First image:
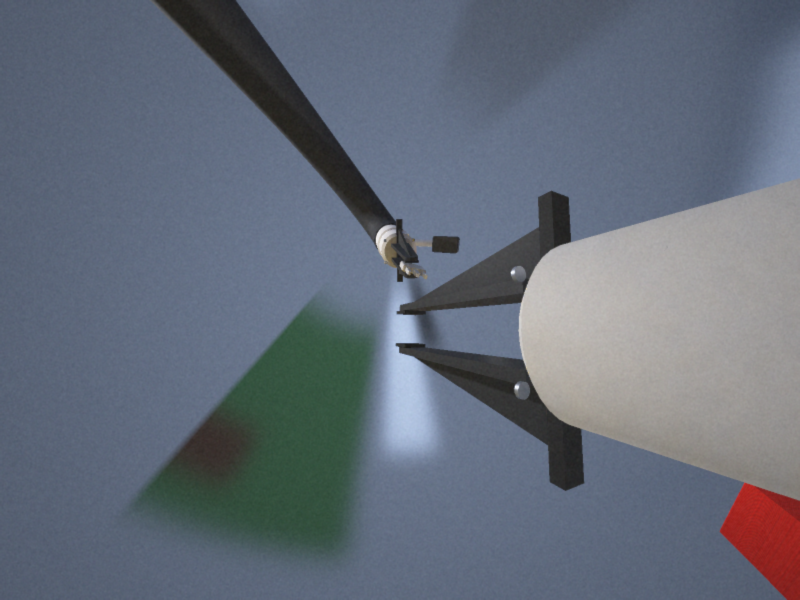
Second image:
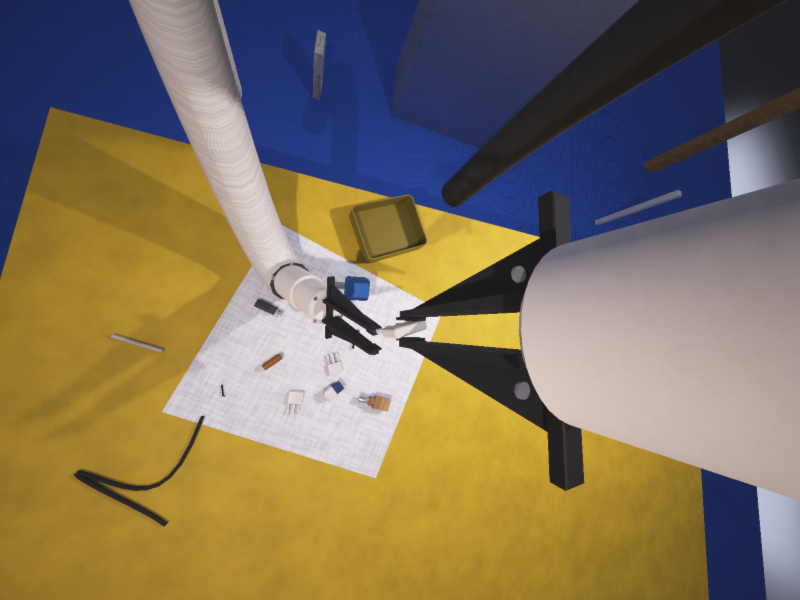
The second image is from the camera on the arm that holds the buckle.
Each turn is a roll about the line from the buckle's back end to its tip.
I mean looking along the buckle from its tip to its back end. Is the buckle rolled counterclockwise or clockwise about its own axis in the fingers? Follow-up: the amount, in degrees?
17° clockwise
